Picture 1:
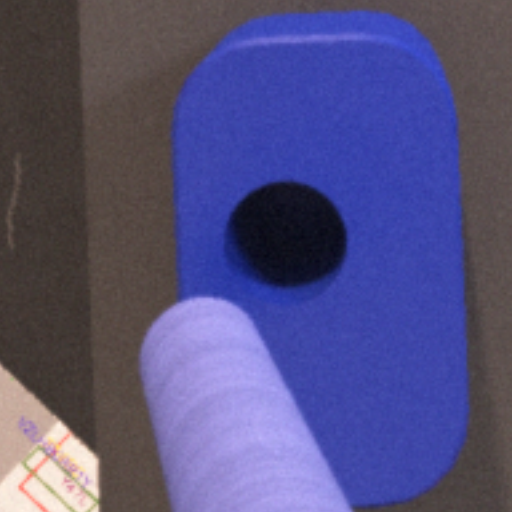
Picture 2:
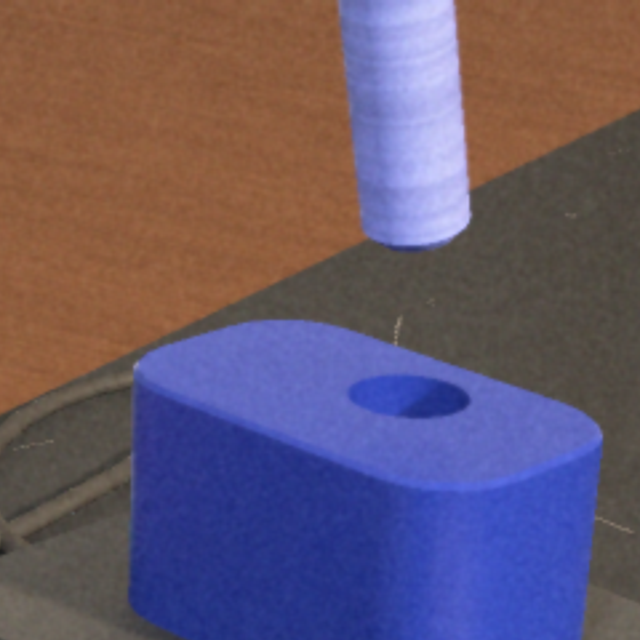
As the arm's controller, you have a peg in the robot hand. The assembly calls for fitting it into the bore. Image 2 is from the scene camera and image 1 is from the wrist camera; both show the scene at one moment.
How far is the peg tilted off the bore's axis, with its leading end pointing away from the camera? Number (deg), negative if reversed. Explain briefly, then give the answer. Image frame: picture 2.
If it were straight, the peg would be seen about 73° from end-on
It's seen about 63° from end-on
Its back end leans 73 - 63 = 10° nearer to the camera, so its leading end points further from the camera
So: 10
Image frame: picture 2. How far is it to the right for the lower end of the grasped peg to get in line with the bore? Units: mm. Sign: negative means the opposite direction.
0.4
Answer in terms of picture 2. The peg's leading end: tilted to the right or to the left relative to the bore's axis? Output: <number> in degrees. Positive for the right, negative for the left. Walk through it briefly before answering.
Leading end at (417, 233)
30 mm back along its center line: (397, 19)
If it were straight, that would be at (432, 6)
The difference has a component of 34.0 px to the left
At about 7.89 px/mm, that's 34.0 / 7.89 = 4.3 mm
Its back end leans asin(4.3 / 30) = 8° that way, so its leading end points to the right
So: 8
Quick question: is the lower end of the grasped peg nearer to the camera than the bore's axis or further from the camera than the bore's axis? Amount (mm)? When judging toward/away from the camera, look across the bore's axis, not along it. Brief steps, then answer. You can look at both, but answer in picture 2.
Picture 2: leading end at (417, 233), bore at (409, 396)
Picture 1: leading end at (199, 354), bore at (285, 243)
Let g be the gap along the axis, d the offset away from picture 2's camera, and s the offset to the right in picture 2
s ≈ -0.4 mm
In picture 2 it looks 21.5 mm out along the axis: 0.94 g + 0.35 d = 21.5
In picture 1 it looks 14.8 mm out along the axis: 0.25 g + 0.8 d - 0.55 s = 14.8
Solving: g = 18.2 mm, d = 12.5 mm
So: 12.5 mm further
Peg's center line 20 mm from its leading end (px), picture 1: (220, 411)
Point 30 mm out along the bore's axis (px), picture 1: (268, 309)
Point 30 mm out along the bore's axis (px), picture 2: (424, 172)
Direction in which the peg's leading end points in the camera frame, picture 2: [0.11, 0.81, 0.57]
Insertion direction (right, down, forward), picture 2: [-0.05, 0.90, 0.43]
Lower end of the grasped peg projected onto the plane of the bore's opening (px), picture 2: (408, 364)
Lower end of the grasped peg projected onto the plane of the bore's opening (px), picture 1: (216, 309)
